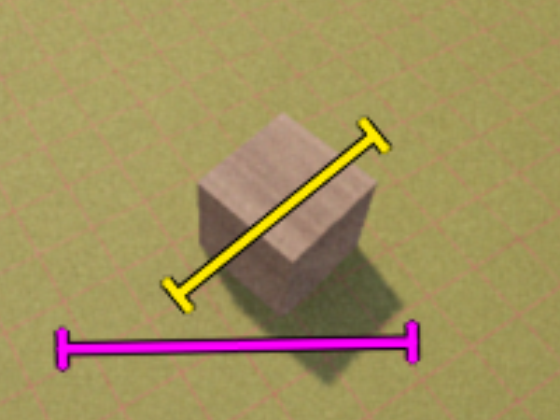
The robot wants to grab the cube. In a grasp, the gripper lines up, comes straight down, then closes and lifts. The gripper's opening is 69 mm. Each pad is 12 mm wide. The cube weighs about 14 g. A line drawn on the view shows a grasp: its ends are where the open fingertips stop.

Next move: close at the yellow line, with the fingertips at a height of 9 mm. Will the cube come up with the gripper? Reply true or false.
true
